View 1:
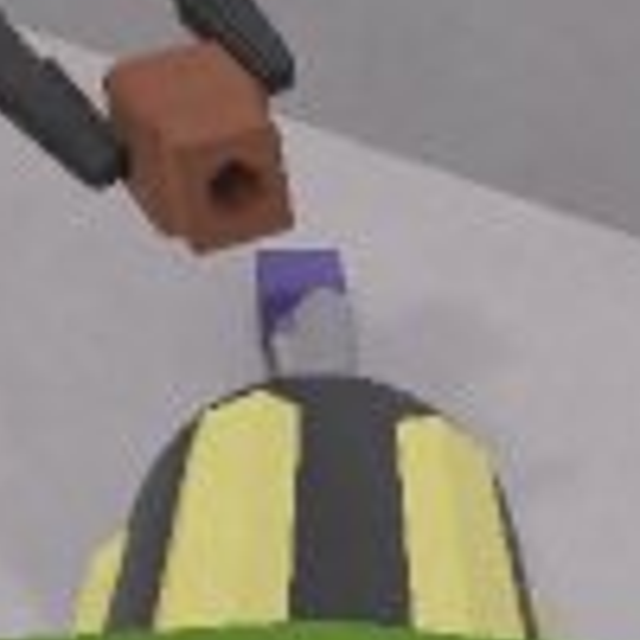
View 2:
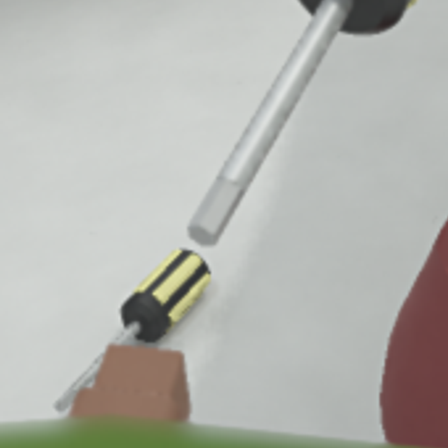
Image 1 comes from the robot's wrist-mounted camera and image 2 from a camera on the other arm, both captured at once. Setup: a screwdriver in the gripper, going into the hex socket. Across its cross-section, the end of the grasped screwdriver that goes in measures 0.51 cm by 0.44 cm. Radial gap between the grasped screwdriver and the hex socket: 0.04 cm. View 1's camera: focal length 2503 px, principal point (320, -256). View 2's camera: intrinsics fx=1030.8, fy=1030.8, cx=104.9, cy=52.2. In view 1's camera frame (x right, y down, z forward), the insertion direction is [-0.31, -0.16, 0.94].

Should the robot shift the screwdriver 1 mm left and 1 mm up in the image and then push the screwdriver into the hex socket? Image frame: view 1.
No. That move goes the wrong way. Swing the screwdriver's rear end 18 degrees right and 10 degrees down in the image, pivoting on its tip. Roll it 4 degrees clockwise, as seen from its rear end. Shift the screwdriver 1 mm right and 1 mm up in the image. Then guide it straight in.
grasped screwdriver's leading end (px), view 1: (325, 316)
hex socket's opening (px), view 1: (236, 189)
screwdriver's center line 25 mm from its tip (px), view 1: (324, 399)
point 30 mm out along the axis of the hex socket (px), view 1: (341, 313)
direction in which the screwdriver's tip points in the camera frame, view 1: [0.01, -0.01, 1.00]
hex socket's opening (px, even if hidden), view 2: (149, 378)
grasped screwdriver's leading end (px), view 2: (200, 237)
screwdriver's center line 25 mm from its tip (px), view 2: (267, 122)
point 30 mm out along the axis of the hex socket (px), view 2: (195, 226)
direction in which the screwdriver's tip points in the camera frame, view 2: [-0.49, 0.64, -0.59]
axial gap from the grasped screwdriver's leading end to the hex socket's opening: 28 mm
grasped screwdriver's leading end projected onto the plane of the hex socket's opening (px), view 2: (157, 382)
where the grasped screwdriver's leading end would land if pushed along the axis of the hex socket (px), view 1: (227, 198)
